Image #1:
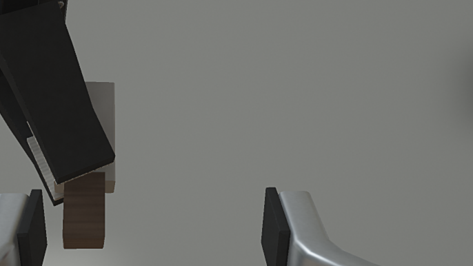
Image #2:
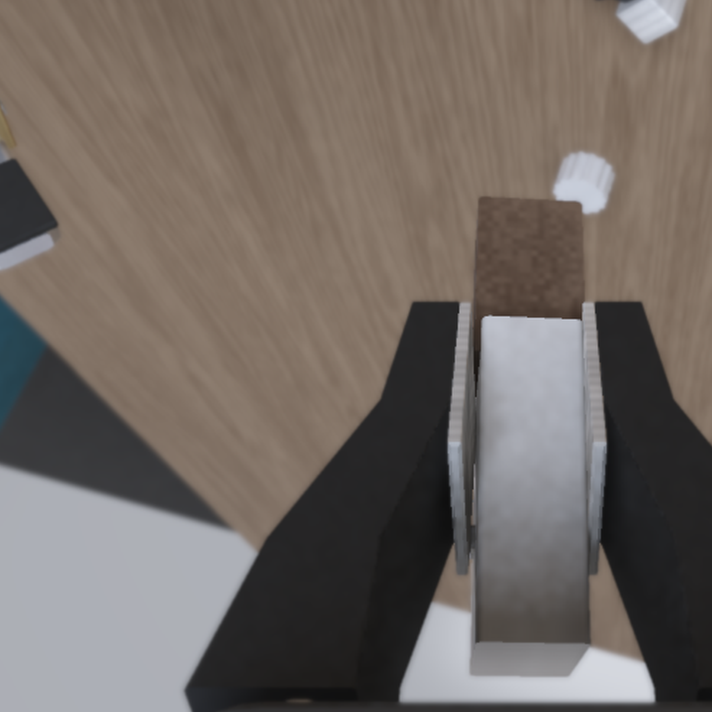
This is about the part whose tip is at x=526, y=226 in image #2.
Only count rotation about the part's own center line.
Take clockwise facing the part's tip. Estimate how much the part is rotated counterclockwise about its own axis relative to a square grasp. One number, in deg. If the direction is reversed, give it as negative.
5
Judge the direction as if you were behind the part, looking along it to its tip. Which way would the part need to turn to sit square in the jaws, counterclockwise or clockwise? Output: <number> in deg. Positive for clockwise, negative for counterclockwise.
-5
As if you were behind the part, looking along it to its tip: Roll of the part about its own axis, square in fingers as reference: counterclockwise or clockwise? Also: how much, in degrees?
5° clockwise
